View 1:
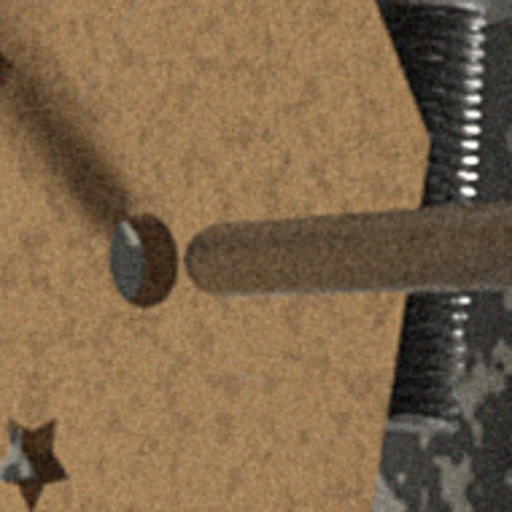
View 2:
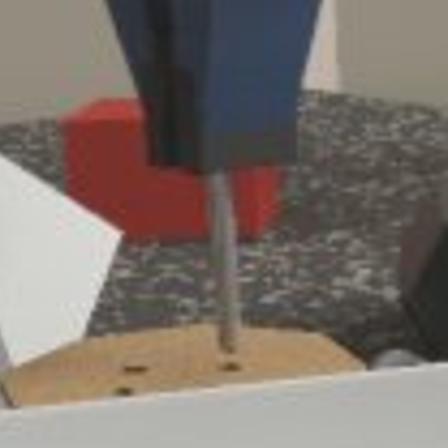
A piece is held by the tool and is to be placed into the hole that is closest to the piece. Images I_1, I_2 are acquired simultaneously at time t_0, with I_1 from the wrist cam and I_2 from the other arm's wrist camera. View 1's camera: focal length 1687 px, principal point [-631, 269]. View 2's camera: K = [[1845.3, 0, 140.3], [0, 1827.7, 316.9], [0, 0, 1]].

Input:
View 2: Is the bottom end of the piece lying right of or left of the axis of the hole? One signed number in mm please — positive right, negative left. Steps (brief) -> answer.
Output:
Tip at [230, 352], hole at [226, 367]
Gap along the axis ≈ 2.7 mm
Pushed straight in, it lands at [231, 367]
Its miss has a component of 4.7 px right
Scale that way ≈ 5.64 px/mm
Offset = 4.7 / 5.64 = 0.8 mm
Answer: 0.8
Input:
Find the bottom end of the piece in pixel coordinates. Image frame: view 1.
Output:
[193, 261]
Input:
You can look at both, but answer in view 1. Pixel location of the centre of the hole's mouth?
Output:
[144, 260]
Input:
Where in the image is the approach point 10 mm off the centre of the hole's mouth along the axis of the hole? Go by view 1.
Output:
[299, 250]
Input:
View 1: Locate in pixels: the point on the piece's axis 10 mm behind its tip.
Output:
[357, 253]
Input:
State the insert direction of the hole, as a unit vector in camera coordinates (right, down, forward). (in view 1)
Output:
[-0.40, 0.04, 0.91]
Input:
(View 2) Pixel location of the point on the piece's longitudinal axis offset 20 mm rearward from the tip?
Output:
[223, 243]
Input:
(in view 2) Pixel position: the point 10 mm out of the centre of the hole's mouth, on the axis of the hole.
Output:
[223, 313]
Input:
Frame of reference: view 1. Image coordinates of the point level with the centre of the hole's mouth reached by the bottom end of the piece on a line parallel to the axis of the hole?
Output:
[154, 264]
